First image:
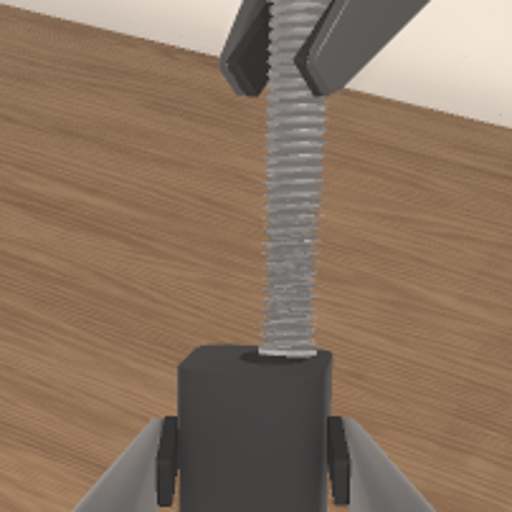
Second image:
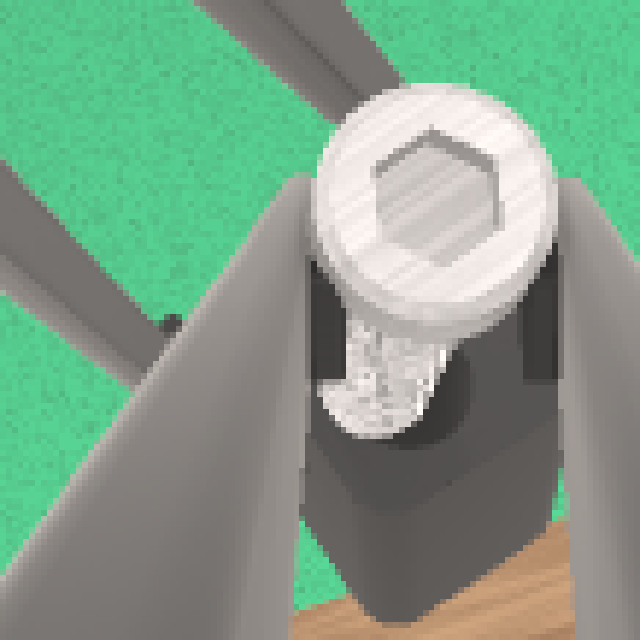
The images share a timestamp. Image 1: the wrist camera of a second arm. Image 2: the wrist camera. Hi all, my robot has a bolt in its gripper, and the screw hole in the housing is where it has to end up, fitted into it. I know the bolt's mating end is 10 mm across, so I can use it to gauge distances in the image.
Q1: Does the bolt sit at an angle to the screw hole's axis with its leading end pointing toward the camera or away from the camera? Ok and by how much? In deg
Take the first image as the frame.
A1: Toward, 7.9°

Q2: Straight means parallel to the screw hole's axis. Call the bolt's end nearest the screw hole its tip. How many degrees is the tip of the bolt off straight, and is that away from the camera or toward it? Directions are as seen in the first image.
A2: 7.9°, toward the camera

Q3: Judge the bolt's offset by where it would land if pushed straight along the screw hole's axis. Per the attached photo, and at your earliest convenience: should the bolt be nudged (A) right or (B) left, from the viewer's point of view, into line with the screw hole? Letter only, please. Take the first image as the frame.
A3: B

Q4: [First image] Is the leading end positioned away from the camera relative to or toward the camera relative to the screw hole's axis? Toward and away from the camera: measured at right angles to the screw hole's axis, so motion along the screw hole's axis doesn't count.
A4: Toward

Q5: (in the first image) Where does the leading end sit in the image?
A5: (287, 354)

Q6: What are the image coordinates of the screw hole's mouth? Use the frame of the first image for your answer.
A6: (273, 357)

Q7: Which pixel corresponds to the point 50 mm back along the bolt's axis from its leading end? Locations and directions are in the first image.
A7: (299, 34)

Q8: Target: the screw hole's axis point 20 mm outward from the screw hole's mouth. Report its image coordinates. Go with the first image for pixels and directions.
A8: (276, 235)

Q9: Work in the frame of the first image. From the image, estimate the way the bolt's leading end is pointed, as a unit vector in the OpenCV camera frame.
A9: [-0.03, 0.99, 0.16]

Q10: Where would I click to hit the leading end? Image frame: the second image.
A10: (374, 383)

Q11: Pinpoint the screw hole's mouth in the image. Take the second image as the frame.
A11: (408, 386)

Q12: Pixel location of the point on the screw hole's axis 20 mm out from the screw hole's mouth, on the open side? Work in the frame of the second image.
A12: (407, 313)

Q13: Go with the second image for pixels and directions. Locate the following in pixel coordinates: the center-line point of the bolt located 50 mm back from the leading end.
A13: (420, 248)

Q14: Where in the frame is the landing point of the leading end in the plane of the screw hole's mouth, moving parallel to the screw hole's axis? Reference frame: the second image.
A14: (374, 386)

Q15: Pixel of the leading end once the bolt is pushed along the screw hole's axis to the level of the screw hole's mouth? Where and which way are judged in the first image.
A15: (287, 360)

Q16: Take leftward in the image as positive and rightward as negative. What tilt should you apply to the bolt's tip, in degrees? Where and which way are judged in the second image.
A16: -4.3°

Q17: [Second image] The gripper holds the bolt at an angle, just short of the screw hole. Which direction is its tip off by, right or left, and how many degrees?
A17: Left, 4.3 degrees
